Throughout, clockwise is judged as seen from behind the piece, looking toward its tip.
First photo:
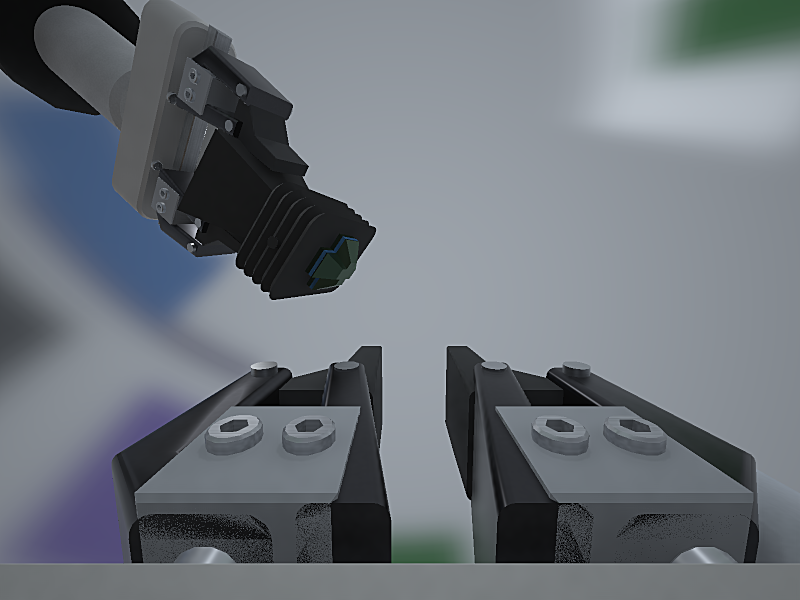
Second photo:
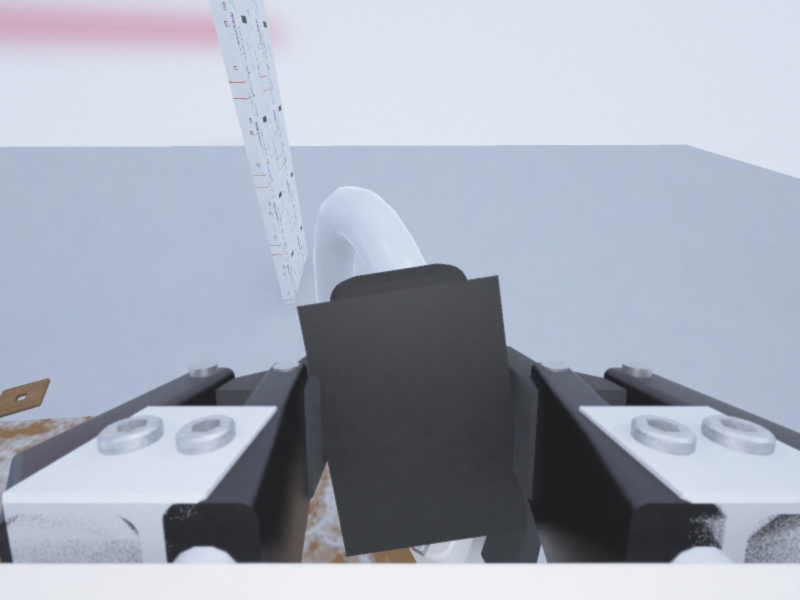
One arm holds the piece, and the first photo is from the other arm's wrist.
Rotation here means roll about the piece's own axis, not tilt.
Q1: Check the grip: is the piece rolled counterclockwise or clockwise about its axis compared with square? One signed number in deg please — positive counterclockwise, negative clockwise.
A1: 9
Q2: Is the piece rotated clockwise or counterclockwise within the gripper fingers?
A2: Counterclockwise
